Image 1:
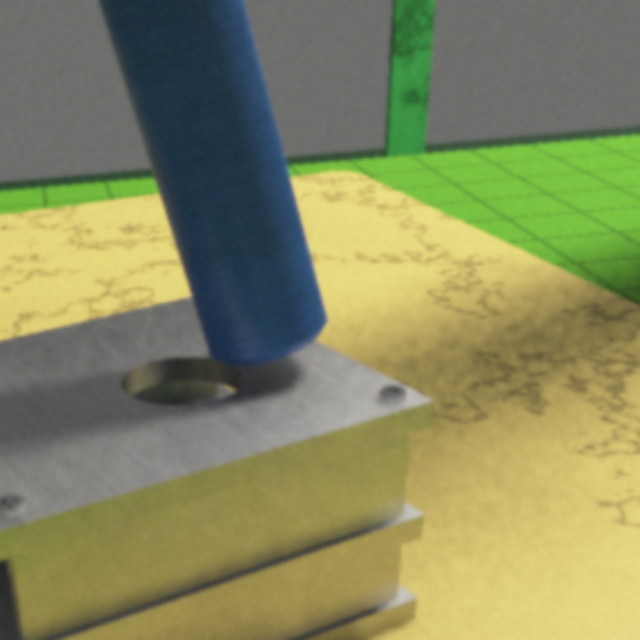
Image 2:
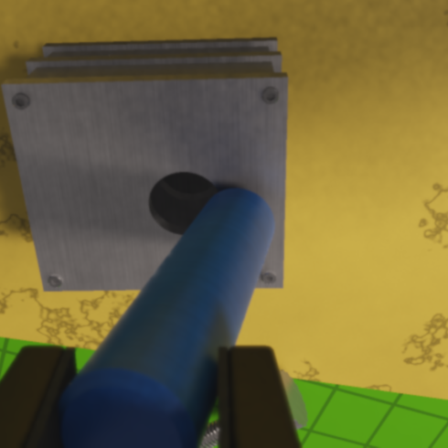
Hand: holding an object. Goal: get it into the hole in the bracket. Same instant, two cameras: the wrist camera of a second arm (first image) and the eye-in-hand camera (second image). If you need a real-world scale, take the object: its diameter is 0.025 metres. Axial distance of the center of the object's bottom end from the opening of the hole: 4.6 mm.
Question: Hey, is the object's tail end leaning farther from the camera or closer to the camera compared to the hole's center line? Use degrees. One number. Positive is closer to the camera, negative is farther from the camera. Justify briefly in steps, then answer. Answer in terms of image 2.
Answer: Leading end at (238,221)
50 mm back along its center line: (205,284)
If it were straight, that would be at (241,320)
The difference has a component of 28.9 px closer to the camera
At about 3.03 px/mm, that's 28.9 / 3.03 = 9.5 mm
Its tail end leans asin(9.5 / 50) = 11° that way, so its leading end points farther from the camera
So: 11
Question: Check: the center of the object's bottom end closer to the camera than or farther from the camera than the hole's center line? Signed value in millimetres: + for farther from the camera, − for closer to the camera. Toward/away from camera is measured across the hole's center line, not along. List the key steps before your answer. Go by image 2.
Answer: Image 2: leading end at (238,221), hole at (184,204)
Image 1: leading end at (270,345), hole at (182,380)
Let g be the gap along the axis, d the offset away from image 2's camera, and s the offset to the right in image 2
s ≈ 18.8 mm
In image 2 it looks 3.4 mm out along the axis: 0.5 g + 0.86 d - 0.08 s = 3.4
In image 1 it looks 6.1 mm out along the axis: 0.92 g - 0.36 d + 0.15 s = 6.1
Solving: g = 4.7 mm, d = 3.0 mm
So: 3.0
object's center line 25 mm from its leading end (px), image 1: (236,226)
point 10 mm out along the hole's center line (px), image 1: (180,333)
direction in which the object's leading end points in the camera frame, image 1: [0.32, 0.86, 0.41]
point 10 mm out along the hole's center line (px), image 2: (182,219)
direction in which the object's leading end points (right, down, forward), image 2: [0.21, -0.25, 0.95]
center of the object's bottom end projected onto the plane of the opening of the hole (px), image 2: (238,214)
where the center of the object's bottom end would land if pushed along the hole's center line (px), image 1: (270,366)
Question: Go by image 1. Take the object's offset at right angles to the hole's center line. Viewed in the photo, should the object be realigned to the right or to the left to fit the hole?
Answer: Left
